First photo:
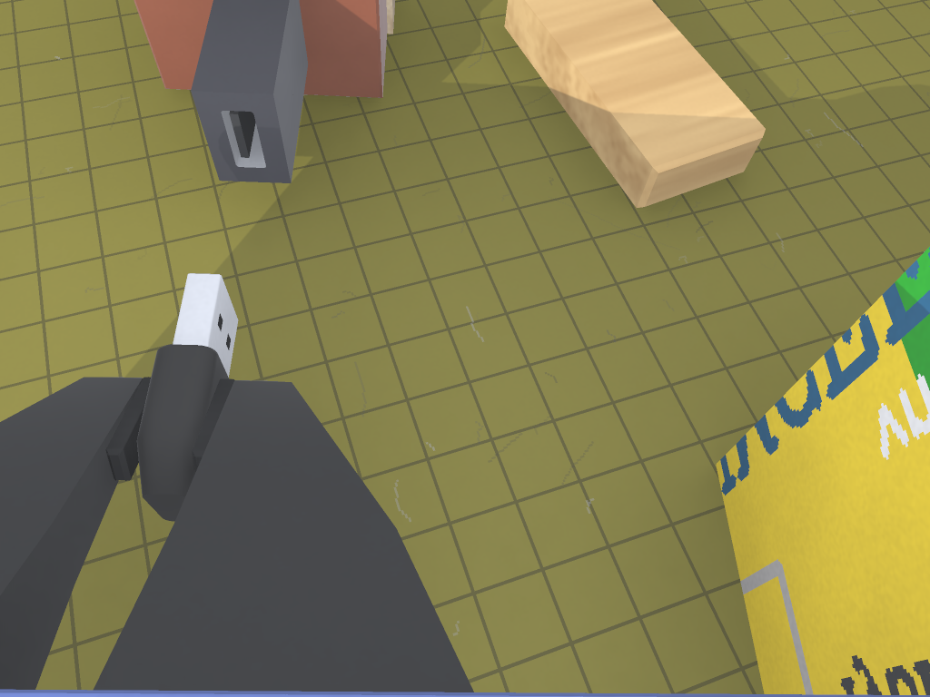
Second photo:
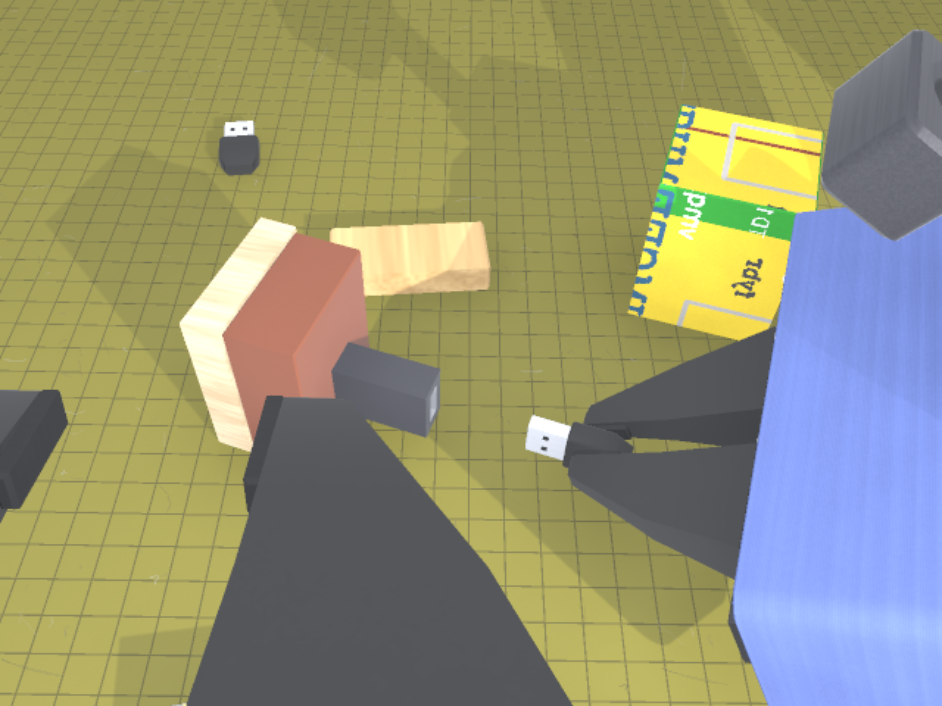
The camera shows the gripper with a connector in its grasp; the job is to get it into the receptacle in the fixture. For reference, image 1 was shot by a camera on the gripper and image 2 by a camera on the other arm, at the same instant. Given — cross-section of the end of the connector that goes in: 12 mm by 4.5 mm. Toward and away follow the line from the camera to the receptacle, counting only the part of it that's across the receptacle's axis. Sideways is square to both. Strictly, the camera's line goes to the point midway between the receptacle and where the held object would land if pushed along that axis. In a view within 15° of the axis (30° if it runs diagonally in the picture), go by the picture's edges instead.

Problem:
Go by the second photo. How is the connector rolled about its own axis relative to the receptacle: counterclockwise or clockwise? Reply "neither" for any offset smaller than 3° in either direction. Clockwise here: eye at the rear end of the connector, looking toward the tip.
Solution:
neither
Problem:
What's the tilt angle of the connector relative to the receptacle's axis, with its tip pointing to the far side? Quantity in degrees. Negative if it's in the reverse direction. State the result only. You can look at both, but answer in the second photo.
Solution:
0
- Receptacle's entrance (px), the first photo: (244,140)
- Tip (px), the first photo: (214,297)
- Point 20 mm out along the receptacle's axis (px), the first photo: (225,240)
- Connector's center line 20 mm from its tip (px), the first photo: (189,428)
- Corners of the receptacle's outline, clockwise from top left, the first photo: (220,110), (253,111), (266,168), (236,166)
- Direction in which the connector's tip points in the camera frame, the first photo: [0.00, -0.87, 0.50]
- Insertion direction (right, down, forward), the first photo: [0.00, -0.87, 0.50]
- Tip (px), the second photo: (528,432)
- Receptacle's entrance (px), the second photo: (433,403)
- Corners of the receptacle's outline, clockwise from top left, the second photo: (436,385), (436,409), (430,422), (430,397)
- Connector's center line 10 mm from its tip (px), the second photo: (561,441)
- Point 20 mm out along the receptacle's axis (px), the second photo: (495,422)
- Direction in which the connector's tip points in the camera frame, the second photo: [-0.94, -0.27, 0.19]
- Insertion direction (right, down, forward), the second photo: [-0.94, -0.27, 0.19]
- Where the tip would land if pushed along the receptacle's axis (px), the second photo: (433,403)
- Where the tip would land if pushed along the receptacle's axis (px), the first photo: (244,139)
